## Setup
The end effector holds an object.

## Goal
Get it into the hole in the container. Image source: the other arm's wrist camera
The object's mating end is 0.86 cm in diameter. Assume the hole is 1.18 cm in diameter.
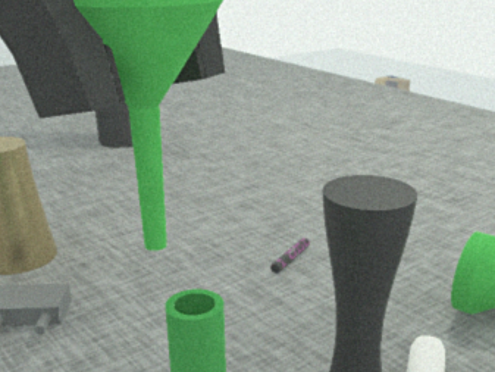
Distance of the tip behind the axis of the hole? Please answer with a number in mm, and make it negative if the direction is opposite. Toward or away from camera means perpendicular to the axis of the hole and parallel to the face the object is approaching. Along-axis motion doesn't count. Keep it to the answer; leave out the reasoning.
24.9
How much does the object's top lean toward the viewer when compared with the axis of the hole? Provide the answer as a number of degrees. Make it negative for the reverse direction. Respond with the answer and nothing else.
0
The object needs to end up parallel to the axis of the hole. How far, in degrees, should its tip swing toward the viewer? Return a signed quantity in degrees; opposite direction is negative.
0
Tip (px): [155, 245]
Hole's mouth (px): [194, 303]
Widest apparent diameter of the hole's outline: 42 px
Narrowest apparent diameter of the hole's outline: 22 px
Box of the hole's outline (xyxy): [173, 293, 215, 315]
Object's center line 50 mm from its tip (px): [142, 83]
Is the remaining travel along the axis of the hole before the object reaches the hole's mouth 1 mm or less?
No
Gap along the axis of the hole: 6.8 mm
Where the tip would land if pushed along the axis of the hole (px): [157, 265]
